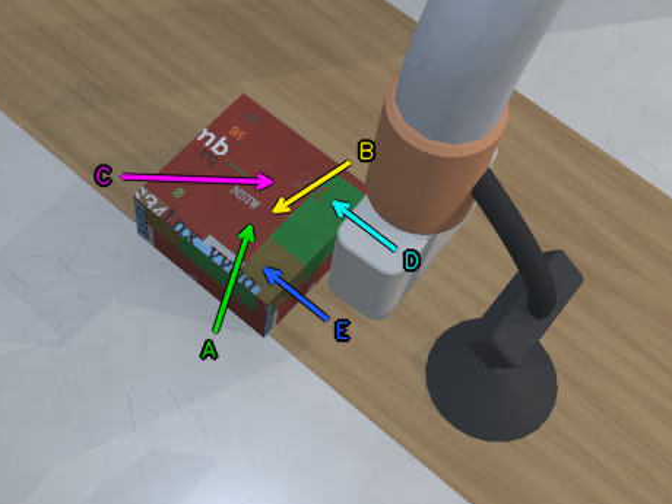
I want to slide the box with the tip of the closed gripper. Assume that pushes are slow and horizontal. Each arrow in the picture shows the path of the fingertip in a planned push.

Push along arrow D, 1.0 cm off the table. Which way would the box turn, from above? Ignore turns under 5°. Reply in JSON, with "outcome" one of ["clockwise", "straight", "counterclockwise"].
{"outcome": "counterclockwise"}
